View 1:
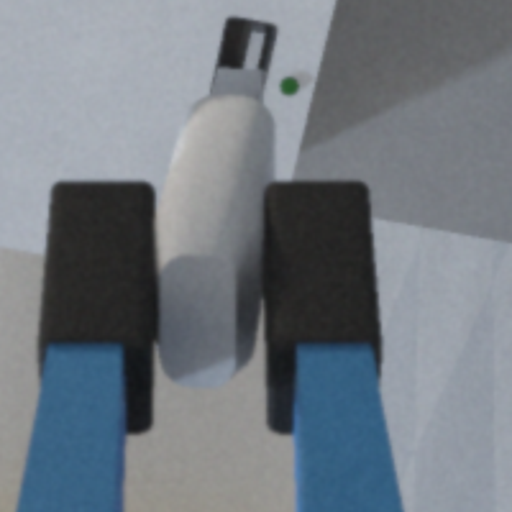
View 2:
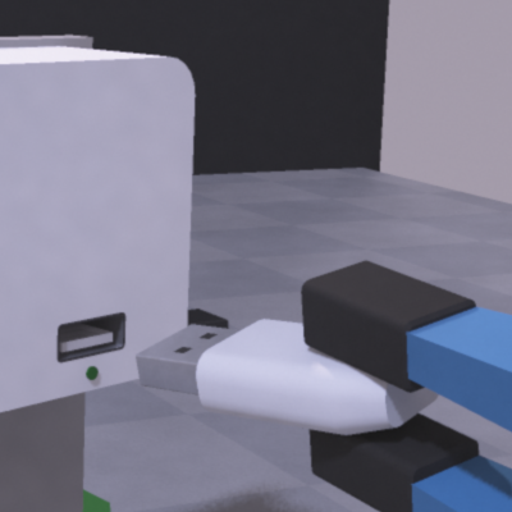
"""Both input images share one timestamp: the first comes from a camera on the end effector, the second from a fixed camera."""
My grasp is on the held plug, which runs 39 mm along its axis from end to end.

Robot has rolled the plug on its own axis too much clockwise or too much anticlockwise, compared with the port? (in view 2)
anticlockwise
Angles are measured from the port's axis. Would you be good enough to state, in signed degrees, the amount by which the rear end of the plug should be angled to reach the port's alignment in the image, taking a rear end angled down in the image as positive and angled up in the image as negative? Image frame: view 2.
+5.7°
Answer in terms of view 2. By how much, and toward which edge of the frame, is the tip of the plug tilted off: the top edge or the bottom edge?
5.7° toward the bottom edge
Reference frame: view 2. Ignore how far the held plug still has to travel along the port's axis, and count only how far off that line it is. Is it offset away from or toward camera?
Away
